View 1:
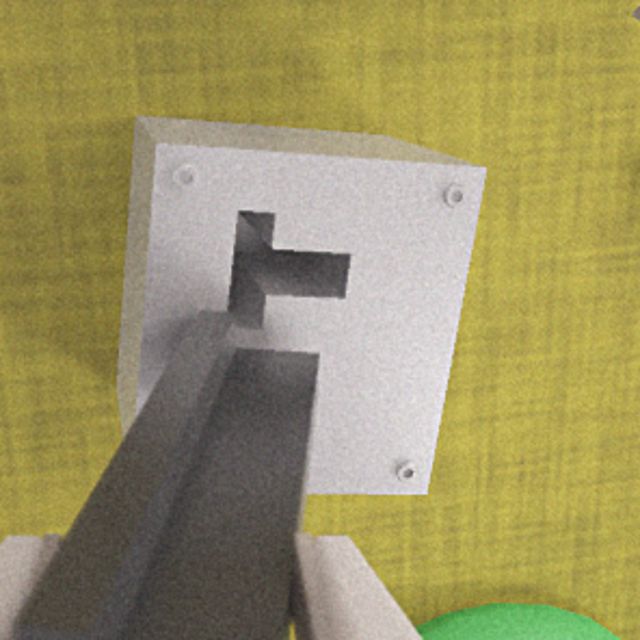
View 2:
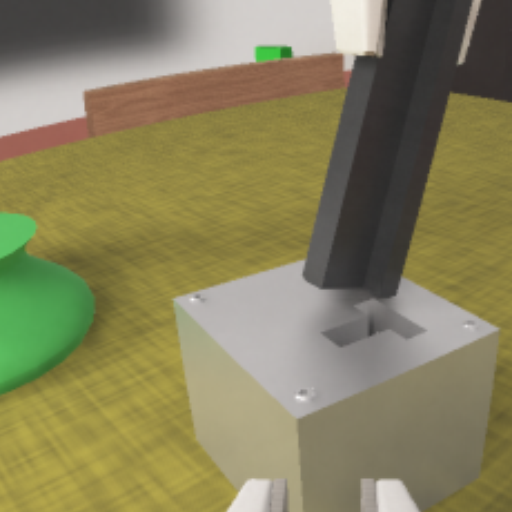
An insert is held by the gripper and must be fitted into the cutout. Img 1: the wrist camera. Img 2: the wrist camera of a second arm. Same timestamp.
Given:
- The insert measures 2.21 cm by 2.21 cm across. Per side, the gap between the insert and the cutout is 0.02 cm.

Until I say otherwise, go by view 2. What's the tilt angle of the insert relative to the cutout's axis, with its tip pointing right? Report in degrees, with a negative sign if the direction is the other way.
-14
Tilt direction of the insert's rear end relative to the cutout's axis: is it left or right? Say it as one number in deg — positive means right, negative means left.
14
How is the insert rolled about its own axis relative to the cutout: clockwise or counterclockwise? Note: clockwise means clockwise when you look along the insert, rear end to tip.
counterclockwise
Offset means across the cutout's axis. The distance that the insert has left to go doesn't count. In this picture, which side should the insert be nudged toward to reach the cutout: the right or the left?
It should be nudged toward the right.
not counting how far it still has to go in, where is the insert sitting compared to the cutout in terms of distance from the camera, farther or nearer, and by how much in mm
farther, 17.0 mm
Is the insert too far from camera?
Yes
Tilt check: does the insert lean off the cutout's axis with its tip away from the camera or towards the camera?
towards
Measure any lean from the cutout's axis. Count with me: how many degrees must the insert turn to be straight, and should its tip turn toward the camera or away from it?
12 degrees, away from the camera.
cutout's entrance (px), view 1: [290, 273]
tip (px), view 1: [259, 368]
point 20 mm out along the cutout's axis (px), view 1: [320, 306]
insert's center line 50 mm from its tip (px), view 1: [216, 508]
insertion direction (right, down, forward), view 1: [-0.14, -0.28, 0.95]
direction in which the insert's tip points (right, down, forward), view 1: [0.19, -0.27, 0.95]
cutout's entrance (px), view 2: [366, 326]
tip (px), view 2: [340, 285]
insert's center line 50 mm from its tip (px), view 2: [385, 109]
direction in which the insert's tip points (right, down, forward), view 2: [-0.24, 0.94, 0.25]
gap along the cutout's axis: 3.4 mm
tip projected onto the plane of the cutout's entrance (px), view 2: [340, 296]
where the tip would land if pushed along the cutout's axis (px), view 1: [256, 361]
